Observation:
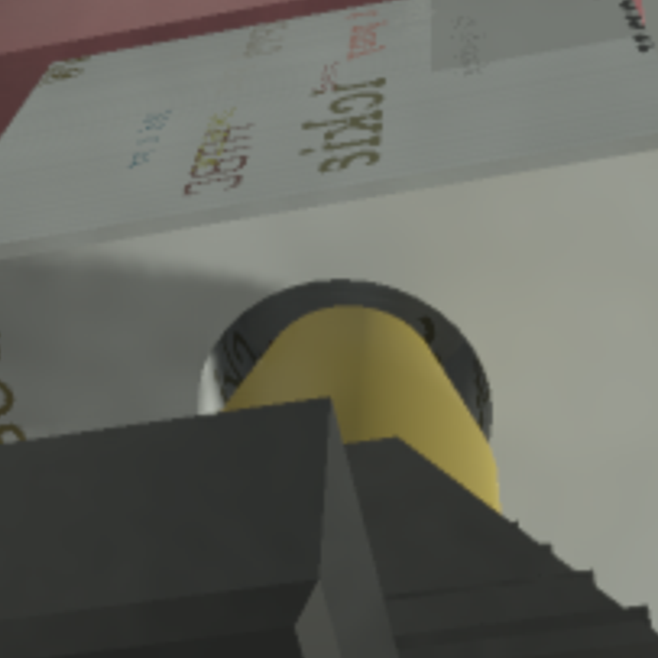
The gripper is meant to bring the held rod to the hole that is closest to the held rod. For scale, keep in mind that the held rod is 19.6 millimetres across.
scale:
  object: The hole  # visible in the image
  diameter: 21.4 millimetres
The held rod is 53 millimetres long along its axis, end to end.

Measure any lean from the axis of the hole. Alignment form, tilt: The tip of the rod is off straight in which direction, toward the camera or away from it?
The tip is off straight by 8° toward the camera.
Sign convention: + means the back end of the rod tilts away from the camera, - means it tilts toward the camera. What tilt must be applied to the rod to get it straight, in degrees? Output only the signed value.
-8
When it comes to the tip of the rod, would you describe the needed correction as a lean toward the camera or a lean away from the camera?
Away
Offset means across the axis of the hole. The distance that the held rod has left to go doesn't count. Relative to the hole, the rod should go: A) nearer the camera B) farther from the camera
B
